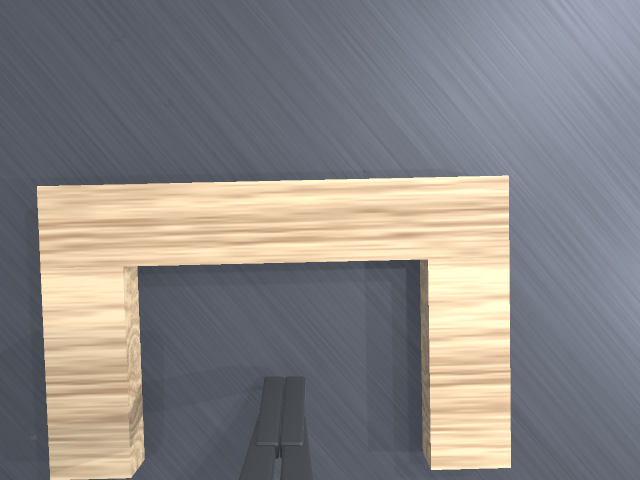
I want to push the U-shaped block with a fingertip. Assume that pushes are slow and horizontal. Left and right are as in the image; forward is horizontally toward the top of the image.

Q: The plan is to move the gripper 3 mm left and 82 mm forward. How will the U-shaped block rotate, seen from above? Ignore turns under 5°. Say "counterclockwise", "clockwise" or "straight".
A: straight

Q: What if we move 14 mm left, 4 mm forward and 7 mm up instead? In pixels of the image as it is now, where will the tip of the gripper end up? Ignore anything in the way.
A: (239, 380)

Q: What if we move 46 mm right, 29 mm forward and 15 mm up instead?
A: (441, 301)
